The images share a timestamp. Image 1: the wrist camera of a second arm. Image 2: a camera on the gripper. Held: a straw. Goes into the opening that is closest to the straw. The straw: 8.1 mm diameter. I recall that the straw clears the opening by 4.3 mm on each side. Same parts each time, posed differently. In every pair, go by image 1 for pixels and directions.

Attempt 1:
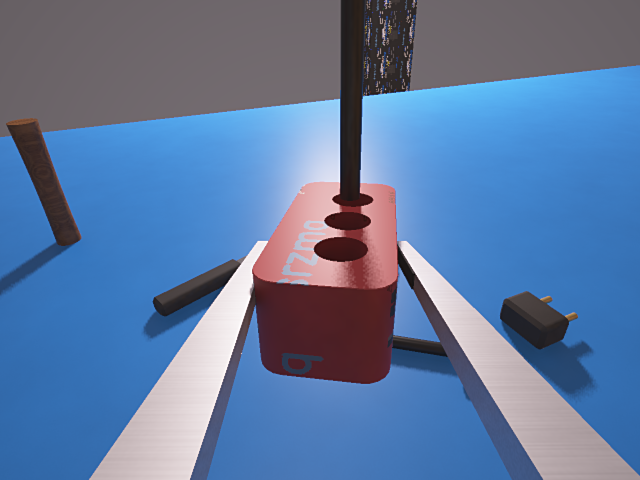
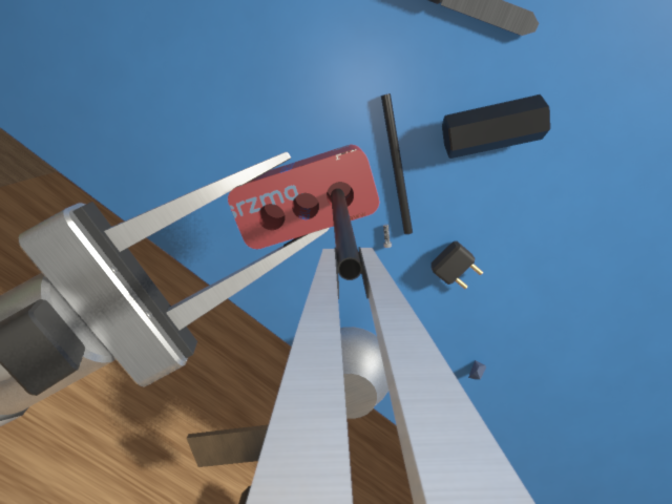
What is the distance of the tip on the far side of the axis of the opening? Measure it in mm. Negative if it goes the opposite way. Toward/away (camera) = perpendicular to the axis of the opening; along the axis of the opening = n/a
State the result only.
-1.3

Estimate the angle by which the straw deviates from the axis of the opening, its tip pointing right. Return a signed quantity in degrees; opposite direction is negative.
0

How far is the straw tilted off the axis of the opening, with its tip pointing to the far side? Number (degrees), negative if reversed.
0
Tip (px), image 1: (349, 197)
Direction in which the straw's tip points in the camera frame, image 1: [0.02, 0.90, 0.43]
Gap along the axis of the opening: 1.3 mm

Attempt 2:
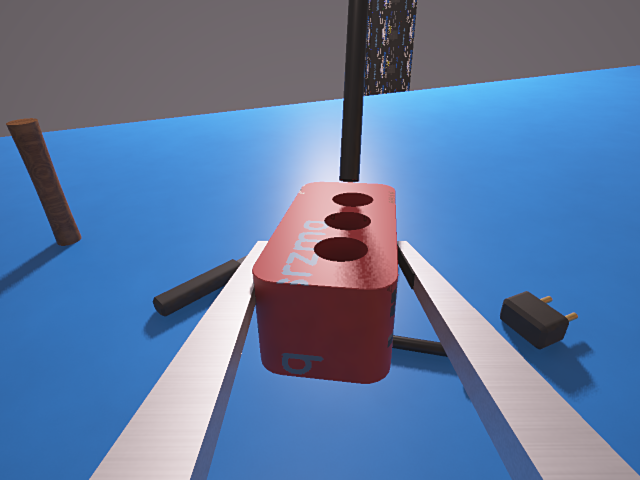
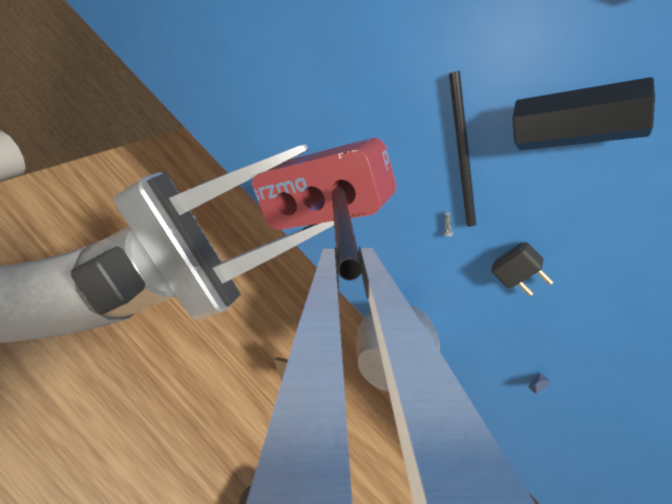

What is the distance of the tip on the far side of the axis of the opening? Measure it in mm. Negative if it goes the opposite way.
0.8

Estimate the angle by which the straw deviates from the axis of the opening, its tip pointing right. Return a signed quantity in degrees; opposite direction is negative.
-2

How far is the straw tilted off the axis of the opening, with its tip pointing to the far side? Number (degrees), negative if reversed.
-27
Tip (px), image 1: (349, 180)
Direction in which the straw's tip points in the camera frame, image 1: [-0.05, 1.00, -0.02]
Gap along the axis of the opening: 7.6 mm

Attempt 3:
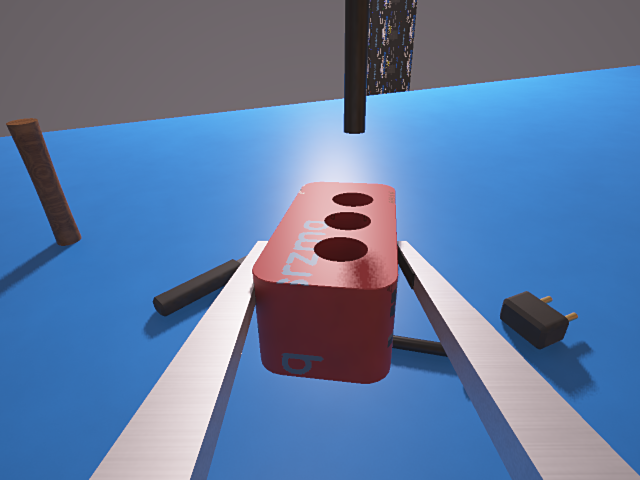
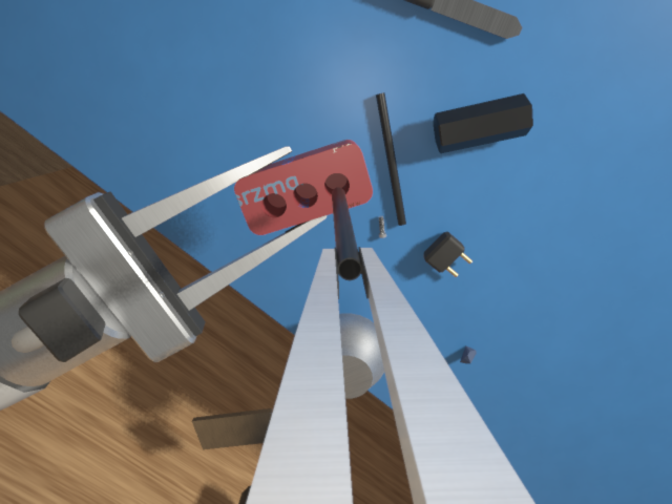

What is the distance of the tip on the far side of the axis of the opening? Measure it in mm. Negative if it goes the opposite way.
0.0

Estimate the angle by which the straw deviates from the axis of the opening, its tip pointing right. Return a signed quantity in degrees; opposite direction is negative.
0

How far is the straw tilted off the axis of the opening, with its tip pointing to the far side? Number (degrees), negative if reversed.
0
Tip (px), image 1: (354, 131)
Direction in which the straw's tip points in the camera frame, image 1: [0.01, 0.90, 0.44]
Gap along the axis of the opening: 26.8 mm

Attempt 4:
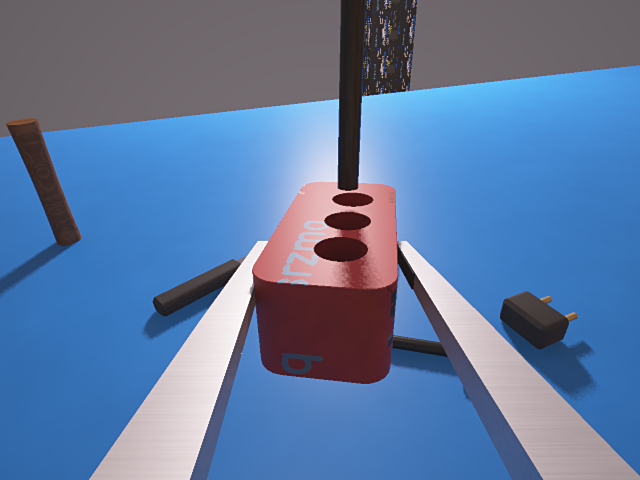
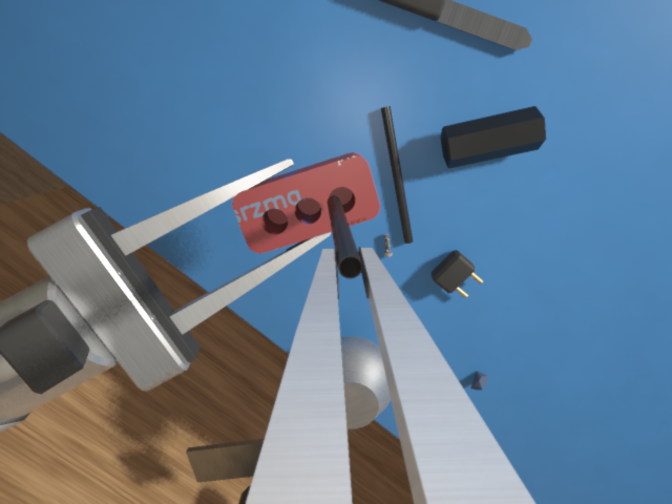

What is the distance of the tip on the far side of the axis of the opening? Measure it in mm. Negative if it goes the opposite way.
-4.8

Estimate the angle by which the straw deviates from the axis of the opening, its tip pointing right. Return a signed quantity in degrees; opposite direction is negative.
-1

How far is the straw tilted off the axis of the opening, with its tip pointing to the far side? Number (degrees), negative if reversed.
-1
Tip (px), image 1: (347, 187)
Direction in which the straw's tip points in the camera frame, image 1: [0.00, 0.91, 0.42]
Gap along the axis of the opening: 6.5 mm

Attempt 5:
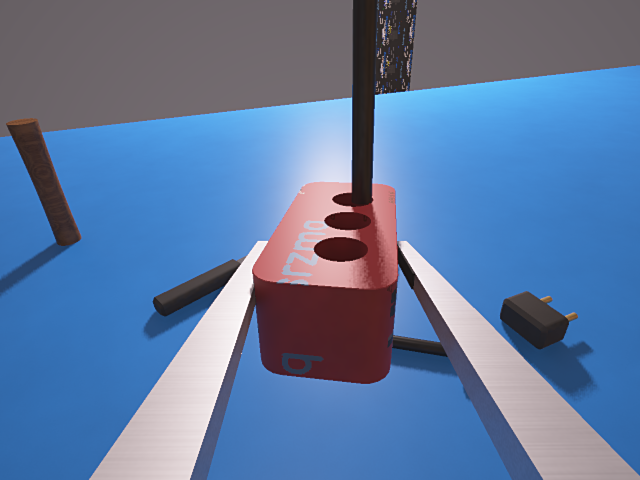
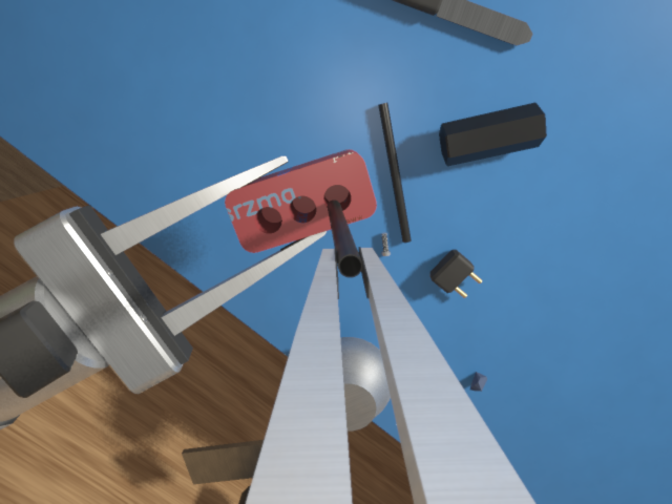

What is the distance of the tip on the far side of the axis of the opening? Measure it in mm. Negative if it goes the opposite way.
-3.7

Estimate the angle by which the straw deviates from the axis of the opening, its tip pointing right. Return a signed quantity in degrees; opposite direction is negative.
1

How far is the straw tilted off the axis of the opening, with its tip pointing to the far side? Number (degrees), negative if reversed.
-2
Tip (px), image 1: (361, 201)
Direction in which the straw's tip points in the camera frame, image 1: [0.03, 0.91, 0.41]
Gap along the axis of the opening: 0.6 mm
